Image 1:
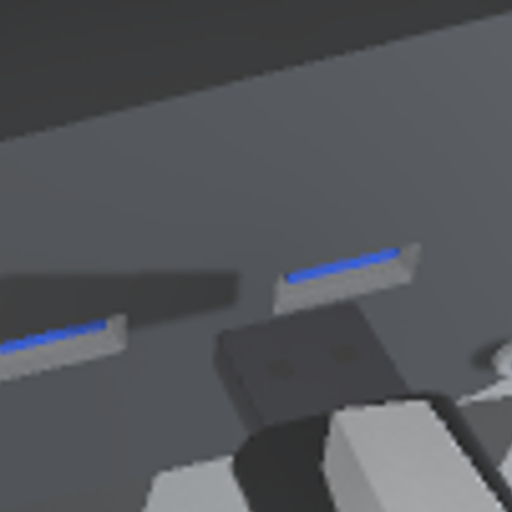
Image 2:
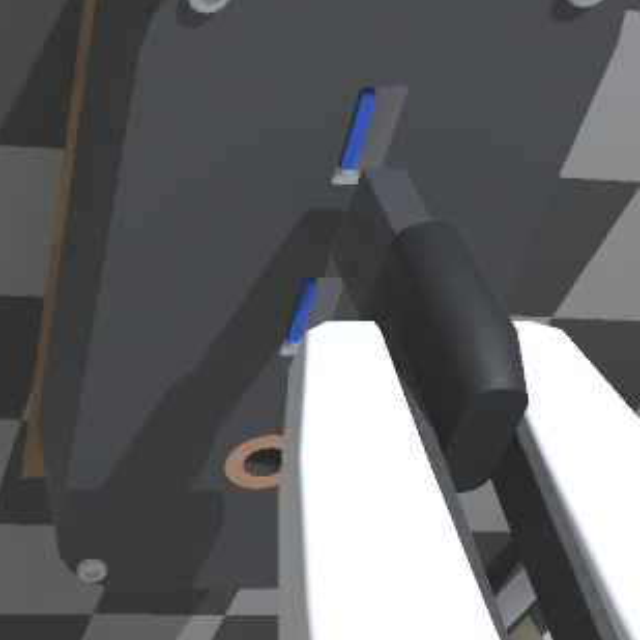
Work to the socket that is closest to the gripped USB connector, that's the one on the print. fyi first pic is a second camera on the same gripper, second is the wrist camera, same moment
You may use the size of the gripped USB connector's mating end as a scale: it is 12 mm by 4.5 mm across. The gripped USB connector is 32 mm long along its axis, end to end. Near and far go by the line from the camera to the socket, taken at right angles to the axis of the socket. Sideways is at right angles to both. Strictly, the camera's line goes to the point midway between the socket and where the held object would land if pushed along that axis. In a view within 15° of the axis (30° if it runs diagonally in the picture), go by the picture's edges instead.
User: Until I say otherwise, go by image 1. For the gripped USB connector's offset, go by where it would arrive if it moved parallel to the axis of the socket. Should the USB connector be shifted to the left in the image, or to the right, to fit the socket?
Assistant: It should be shifted to the right.
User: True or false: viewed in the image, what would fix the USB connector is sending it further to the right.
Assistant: True
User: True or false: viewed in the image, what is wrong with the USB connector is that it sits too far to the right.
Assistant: False
